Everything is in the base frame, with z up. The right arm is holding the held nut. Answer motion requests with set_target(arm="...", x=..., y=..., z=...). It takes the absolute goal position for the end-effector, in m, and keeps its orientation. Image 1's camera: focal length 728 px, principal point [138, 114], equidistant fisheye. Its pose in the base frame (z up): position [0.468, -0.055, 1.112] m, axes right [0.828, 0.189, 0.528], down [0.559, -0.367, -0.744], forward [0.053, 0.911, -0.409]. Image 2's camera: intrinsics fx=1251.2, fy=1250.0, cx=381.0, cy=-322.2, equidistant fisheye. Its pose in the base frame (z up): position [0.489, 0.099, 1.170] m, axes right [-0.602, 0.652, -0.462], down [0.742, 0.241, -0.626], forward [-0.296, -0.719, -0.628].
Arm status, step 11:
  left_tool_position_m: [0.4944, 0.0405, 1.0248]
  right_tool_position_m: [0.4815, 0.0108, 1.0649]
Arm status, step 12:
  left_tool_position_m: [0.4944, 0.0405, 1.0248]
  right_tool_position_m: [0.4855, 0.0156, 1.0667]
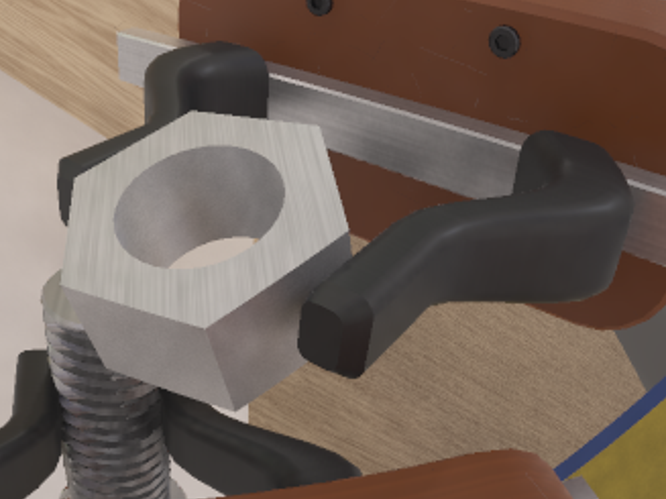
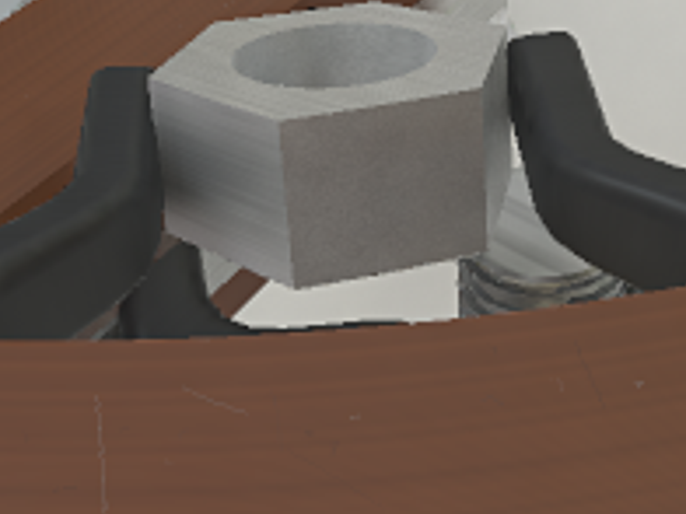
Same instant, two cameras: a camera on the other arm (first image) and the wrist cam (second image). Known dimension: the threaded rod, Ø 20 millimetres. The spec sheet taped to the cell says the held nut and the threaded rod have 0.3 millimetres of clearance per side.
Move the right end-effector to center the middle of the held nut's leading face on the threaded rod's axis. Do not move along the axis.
set_target(arm="right", x=0.4694, y=0.0255, z=1.0558)

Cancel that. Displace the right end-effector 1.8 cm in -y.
set_target(arm="right", x=0.4855, y=-0.0024, z=1.0667)

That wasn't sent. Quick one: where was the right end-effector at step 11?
[0.4815, 0.0108, 1.0649]
